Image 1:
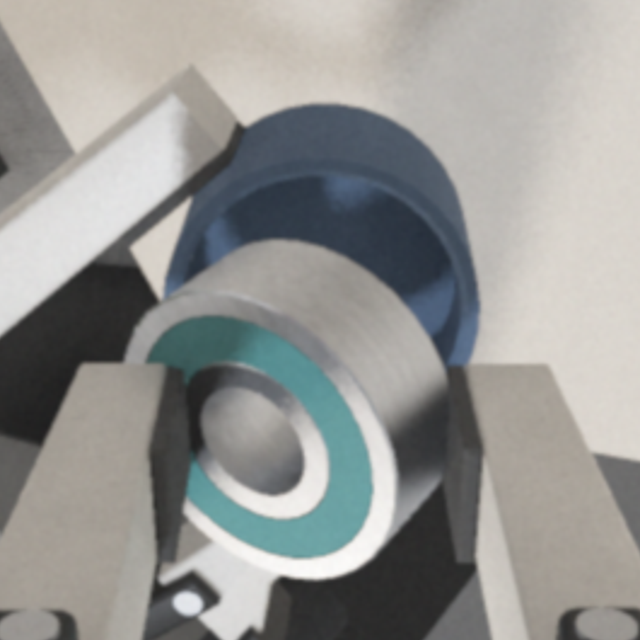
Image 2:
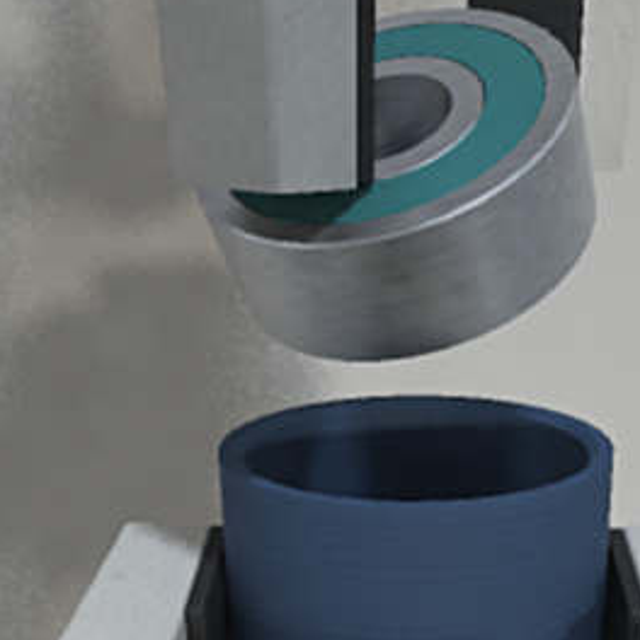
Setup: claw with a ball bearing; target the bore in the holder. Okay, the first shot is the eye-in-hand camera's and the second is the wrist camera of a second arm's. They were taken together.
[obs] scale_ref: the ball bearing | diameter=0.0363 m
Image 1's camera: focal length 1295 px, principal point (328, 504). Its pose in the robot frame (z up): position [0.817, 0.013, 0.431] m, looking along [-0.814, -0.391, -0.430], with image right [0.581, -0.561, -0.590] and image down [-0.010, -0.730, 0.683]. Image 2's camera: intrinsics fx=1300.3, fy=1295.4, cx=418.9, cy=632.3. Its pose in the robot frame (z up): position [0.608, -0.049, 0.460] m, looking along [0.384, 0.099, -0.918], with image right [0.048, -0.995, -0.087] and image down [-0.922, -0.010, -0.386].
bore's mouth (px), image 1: (320, 316)
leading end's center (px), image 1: (316, 386)
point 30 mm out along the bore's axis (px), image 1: (313, 423)
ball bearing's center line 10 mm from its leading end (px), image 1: (268, 429)
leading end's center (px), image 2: (413, 235)
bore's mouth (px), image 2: (416, 443)
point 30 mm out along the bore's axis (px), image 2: (415, 141)
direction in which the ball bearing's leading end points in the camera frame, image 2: [0.24, 0.59, 0.77]
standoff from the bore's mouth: 21 mm
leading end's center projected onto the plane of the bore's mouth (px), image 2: (414, 443)
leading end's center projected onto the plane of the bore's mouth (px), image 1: (321, 315)
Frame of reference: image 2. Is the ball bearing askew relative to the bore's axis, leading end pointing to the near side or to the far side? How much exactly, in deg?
far side, 28.4°
